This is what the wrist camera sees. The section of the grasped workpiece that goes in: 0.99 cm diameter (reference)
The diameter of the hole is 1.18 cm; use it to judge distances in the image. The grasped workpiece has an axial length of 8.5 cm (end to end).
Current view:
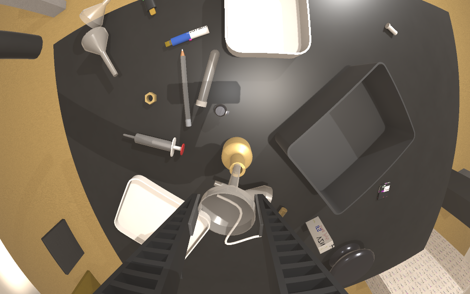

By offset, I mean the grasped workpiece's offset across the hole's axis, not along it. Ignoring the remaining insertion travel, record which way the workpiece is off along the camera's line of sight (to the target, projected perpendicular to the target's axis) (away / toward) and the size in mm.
Toward, 4.6 mm
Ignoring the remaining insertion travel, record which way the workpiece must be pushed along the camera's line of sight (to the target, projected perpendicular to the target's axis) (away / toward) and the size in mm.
Away, 4.6 mm
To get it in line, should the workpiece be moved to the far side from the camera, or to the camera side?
To the far side from the camera, 4.6 mm.
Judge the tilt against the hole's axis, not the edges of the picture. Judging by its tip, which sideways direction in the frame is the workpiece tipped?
Right
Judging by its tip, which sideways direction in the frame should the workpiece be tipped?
Left
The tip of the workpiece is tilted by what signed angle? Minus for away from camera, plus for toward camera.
+6°
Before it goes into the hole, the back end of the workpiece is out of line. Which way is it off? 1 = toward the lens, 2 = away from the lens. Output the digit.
2
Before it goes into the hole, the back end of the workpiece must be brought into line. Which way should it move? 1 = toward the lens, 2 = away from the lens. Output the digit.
1
